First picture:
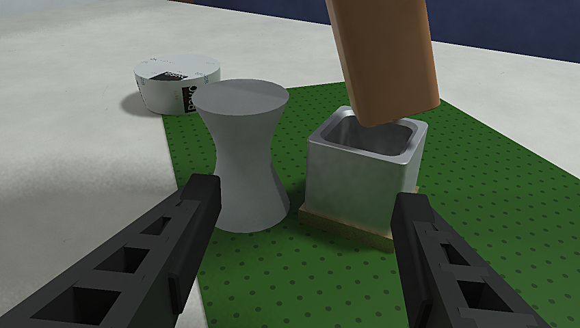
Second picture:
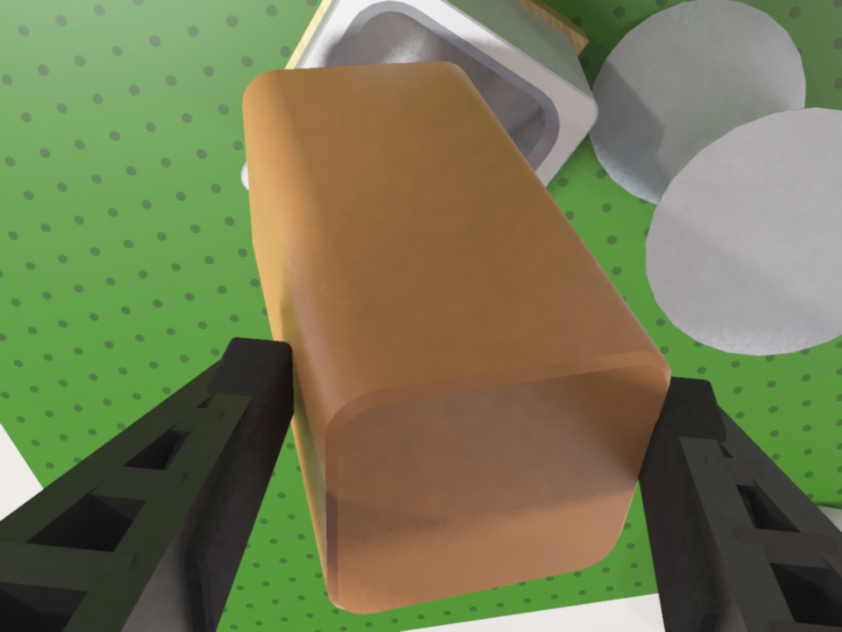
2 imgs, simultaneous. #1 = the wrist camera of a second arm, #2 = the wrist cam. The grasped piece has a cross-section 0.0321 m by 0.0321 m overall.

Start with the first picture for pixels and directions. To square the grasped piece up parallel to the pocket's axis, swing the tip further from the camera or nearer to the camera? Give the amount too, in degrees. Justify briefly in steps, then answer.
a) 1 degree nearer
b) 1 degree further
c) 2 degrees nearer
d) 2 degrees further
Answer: If it were straight, the grasped piece would be seen about 68° from end-on
It's seen about 70° from end-on
Its tail end leans 70 - 68 = 2° further from the camera, so its tip points nearer to the camera
=> d
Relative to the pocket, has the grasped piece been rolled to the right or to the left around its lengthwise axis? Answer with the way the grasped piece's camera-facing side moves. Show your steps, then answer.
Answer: Across its tip, its midline runs from (358, 117) to (428, 96)
Matched to the pocket, that would run from (359, 110) to (429, 103)
So it's rolled about 30° to the right
=> right
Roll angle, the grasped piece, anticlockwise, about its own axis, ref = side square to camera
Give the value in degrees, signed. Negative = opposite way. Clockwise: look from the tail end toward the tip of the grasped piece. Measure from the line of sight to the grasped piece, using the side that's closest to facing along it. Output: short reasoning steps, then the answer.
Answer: Across its tip, its midline runs from (358, 117) to (428, 96)
Square to the camera, that would run from (357, 114) to (429, 98)
So it's rolled about 11° anticlockwise
=> 11
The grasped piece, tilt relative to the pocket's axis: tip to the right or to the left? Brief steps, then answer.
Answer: Tip at (392, 107)
30 mm back along its center line: (379, 37)
If it were straight, that would be at (403, 35)
The difference has a component of 24.5 px to the left
At about 2.61 px/mm, that's 24.5 / 2.61 = 9.4 mm
Its tail end leans asin(9.4 / 30) = 18° that way, so its tip points to the right
=> right
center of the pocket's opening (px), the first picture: (370, 130)
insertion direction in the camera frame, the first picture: [-0.01, 0.86, 0.52]
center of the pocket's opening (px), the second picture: (415, 147)
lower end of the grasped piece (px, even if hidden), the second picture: (357, 166)
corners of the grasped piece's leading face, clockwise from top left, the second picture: (246, 74), (464, 62), (448, 240), (259, 260)
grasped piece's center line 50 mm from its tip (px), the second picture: (455, 402)
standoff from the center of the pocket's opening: 11.7 mm
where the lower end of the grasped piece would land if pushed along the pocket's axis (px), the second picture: (364, 136)
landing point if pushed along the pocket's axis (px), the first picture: (389, 131)
